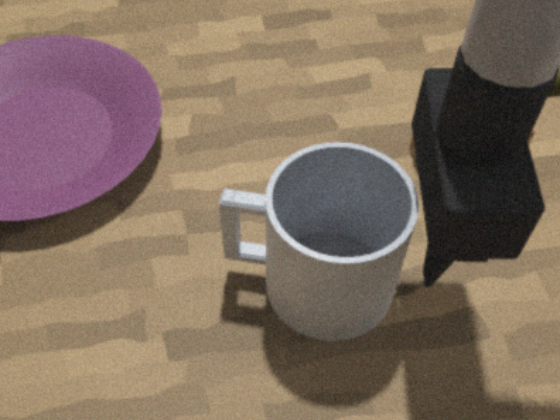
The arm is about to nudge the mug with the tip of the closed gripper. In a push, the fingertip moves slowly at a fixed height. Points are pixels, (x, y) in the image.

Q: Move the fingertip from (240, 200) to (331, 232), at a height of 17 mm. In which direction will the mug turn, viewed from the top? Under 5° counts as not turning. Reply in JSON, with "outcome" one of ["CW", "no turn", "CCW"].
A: {"outcome": "CW"}

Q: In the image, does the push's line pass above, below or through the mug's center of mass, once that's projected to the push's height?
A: Above it

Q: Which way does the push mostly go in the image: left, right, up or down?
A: right
